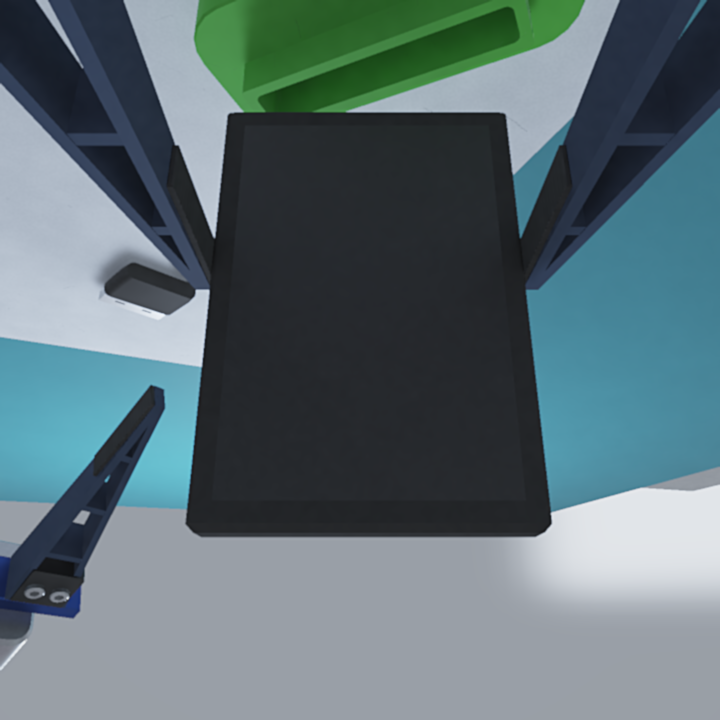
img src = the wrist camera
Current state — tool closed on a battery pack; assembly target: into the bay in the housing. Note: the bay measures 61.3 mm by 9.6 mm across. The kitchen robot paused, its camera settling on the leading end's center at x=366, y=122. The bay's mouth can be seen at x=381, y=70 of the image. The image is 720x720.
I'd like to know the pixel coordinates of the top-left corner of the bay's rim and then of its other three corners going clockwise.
x=254, y=97, x=512, y=4, x=521, y=40, x=275, y=124
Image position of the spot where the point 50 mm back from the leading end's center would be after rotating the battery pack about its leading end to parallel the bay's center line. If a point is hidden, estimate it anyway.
x=367, y=326
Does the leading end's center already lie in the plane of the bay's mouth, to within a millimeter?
no
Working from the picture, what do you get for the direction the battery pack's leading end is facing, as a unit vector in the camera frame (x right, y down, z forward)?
[0.00, -0.92, 0.38]
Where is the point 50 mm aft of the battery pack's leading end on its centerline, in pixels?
x=367, y=326
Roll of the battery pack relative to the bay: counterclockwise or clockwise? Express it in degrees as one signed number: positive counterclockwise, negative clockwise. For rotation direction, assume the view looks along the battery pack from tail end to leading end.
-24
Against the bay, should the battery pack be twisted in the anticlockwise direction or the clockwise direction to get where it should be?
anticlockwise
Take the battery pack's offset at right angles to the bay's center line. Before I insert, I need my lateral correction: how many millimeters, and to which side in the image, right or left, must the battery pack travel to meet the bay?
3.4 mm, right
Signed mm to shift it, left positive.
-3.4 mm
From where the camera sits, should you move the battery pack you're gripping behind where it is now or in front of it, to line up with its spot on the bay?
In front
